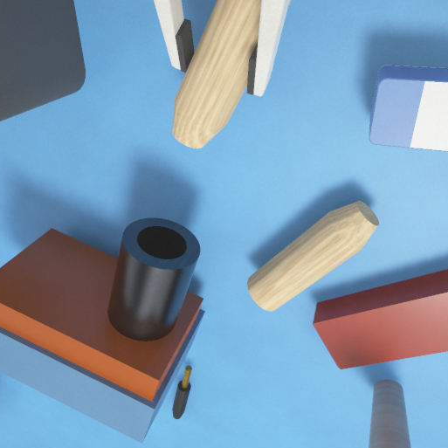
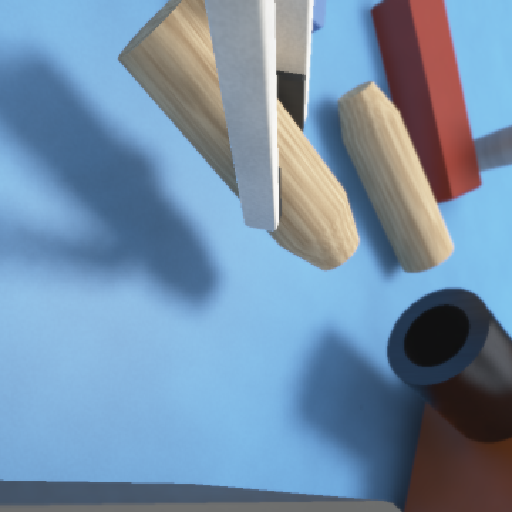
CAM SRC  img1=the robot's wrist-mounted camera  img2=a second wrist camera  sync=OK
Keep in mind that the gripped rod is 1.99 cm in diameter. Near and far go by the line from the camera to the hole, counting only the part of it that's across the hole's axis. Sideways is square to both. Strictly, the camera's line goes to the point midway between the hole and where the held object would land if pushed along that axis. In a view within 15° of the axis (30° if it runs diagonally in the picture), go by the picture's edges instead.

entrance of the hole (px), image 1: (162, 242)
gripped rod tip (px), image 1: (188, 138)
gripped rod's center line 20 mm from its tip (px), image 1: (211, 89)
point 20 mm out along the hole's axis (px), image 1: (172, 203)
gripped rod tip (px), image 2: (338, 251)
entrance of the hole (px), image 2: (435, 335)
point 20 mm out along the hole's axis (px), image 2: (402, 299)
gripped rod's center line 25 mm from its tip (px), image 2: (277, 175)
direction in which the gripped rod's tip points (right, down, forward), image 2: [0.60, 0.57, 0.56]
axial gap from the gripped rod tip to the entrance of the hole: 46.3 mm
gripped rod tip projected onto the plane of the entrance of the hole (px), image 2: (424, 341)
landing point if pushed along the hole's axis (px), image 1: (161, 236)
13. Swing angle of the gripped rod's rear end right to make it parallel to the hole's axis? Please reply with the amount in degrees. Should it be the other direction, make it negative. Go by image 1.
-10
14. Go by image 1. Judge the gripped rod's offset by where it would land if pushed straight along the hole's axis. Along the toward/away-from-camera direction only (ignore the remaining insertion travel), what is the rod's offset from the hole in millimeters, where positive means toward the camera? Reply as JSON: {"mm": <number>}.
{"mm": -3.6}
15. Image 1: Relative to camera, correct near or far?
Near
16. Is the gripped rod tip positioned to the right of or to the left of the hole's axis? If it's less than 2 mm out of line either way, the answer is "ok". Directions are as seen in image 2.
left
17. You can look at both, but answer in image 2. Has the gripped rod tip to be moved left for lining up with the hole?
no
